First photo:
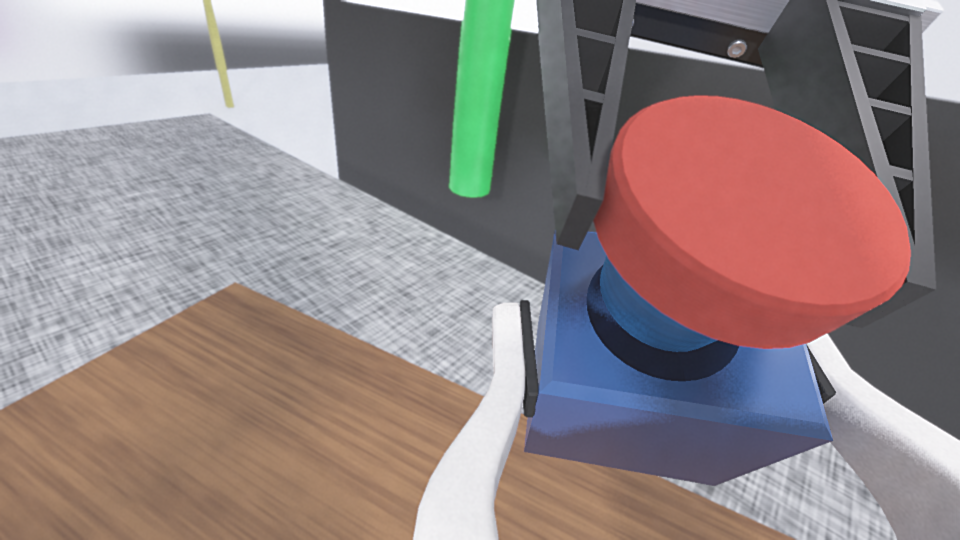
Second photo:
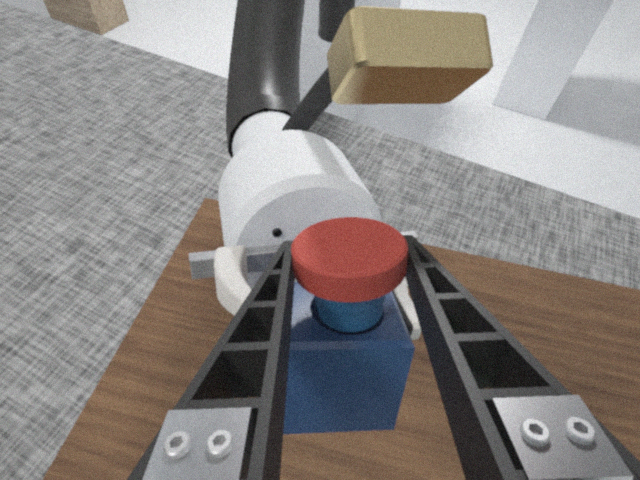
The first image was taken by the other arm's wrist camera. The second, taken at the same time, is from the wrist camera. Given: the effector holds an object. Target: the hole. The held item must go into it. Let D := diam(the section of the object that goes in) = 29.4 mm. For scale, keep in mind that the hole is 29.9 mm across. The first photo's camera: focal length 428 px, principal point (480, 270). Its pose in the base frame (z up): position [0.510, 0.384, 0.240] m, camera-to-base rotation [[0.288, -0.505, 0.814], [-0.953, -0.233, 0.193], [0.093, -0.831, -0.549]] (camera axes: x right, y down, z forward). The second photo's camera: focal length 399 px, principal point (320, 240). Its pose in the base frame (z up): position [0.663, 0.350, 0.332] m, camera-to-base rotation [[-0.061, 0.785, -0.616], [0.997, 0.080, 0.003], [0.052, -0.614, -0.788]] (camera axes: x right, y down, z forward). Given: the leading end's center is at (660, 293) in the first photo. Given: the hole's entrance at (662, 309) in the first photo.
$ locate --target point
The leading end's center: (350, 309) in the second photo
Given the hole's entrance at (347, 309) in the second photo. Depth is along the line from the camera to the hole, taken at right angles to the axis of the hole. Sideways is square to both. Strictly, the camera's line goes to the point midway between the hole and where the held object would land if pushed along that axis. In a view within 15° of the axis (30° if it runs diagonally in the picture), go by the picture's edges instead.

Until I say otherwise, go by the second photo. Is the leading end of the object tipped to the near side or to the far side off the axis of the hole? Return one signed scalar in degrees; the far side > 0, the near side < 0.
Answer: 1
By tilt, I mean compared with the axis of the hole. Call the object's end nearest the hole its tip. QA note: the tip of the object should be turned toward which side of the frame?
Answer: Left
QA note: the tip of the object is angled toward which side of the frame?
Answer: Right
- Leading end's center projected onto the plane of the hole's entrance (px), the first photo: (658, 297)
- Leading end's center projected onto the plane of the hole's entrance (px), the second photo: (349, 313)
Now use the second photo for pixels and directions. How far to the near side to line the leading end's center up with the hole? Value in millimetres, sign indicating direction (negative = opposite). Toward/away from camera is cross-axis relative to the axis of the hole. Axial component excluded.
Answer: -2
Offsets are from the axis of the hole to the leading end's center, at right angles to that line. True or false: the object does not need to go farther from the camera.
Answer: False
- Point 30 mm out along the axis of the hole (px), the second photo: (355, 244)
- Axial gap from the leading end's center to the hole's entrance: 2 mm
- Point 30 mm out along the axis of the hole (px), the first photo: (730, 204)
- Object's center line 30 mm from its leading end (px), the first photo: (755, 186)
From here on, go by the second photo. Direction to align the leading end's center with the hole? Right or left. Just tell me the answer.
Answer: Left
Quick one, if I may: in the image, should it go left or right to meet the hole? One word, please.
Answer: left
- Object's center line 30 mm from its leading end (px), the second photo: (348, 244)
